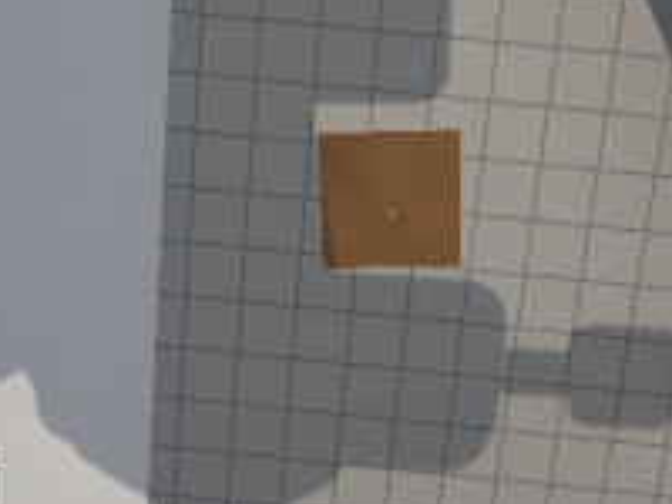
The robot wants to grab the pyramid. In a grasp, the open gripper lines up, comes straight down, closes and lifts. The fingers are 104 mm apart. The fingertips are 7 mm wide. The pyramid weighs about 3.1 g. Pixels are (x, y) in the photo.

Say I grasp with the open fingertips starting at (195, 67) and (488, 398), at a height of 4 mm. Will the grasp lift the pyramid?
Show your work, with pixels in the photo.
Way in: clear.
The fingers overlap it by 4 mm from their tips.
They meet a corner or a slope.
That's too steep for friction to hold.
Answer: No
